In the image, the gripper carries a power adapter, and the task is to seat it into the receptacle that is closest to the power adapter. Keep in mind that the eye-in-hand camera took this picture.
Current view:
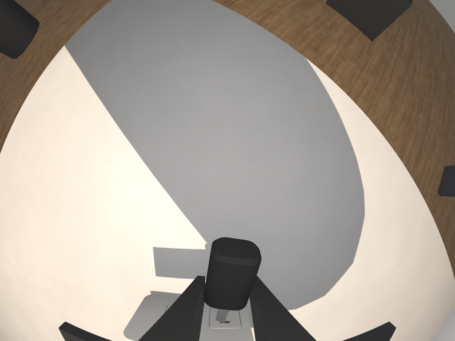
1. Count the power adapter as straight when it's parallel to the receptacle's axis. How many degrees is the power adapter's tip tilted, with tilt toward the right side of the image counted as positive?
-8.3°
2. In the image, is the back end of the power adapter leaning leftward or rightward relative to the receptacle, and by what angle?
Rightward, 8.3°
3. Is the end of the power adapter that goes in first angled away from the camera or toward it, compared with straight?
away
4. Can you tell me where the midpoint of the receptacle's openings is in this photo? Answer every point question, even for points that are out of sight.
x=224, y=316
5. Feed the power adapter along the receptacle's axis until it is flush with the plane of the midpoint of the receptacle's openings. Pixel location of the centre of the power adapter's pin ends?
x=220, y=318
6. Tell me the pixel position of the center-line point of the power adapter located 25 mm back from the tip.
x=226, y=291
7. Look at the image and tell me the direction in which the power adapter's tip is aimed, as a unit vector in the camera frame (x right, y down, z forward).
[-0.17, 0.97, 0.18]
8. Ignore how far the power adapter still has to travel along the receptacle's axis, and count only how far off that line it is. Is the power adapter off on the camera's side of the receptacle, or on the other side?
the camera's side
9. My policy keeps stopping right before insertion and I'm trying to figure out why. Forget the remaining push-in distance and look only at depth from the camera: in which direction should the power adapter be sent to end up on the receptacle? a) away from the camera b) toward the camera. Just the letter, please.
a
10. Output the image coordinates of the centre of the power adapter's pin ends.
x=220, y=314
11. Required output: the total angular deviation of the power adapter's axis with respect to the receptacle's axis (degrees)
15.7
